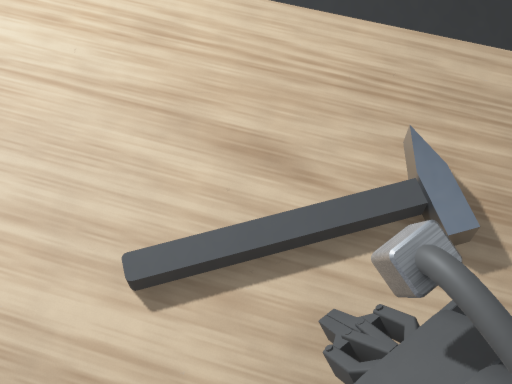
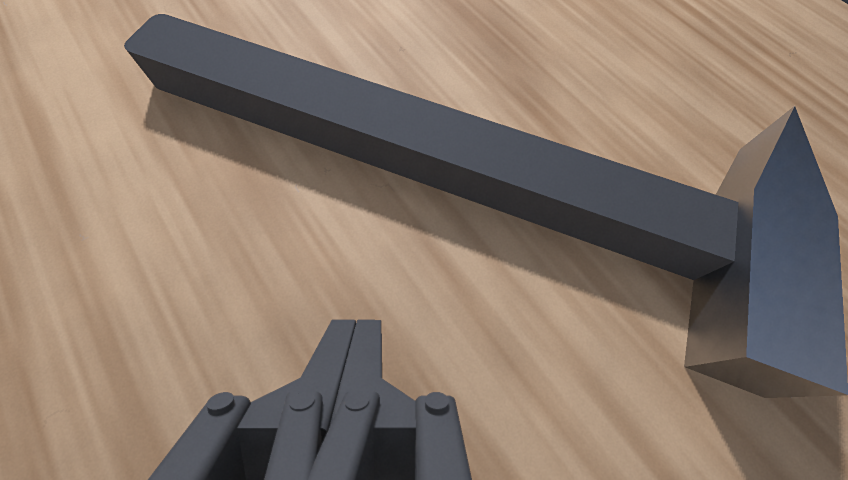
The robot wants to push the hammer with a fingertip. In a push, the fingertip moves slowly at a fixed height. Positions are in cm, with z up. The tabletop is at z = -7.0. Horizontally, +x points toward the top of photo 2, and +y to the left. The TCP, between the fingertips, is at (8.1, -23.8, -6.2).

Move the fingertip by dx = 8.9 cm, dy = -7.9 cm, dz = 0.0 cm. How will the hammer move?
It slides, and turns clockwise by about 45° (seen from above).

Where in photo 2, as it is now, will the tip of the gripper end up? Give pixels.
(580, 106)
